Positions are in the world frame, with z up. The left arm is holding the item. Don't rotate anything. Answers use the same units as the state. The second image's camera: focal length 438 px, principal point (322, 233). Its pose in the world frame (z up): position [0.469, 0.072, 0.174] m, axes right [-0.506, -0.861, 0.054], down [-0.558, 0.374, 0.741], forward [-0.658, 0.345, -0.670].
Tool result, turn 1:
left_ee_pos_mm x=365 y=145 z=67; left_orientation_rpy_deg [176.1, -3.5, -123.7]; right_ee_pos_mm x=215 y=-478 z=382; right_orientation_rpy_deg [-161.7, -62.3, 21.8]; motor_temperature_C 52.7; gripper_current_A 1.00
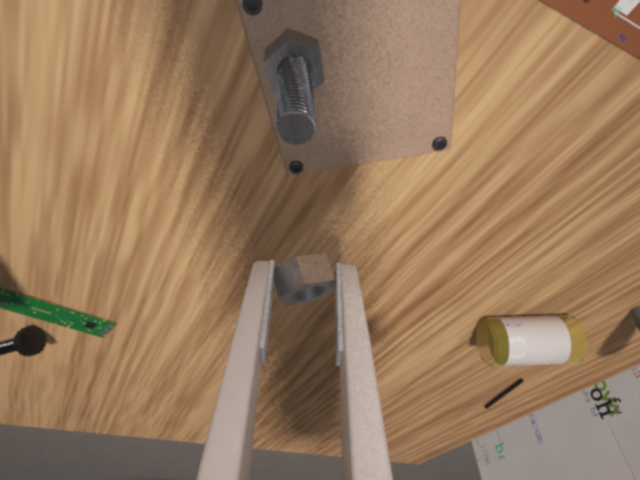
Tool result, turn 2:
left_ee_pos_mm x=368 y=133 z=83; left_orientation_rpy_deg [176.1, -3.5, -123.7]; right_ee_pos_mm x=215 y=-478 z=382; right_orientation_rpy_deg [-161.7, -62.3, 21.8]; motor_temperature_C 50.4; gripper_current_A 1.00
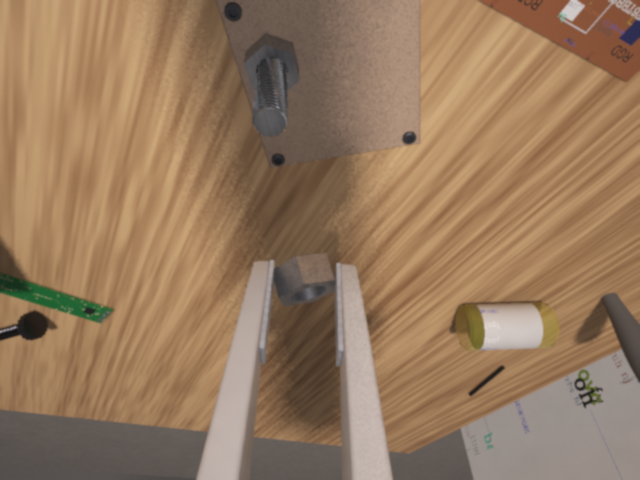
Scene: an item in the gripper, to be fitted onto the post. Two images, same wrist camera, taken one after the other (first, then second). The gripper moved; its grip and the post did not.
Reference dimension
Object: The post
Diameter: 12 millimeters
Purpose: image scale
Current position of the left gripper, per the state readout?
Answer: x=368 y=133 z=83
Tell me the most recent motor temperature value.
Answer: 50.4 C
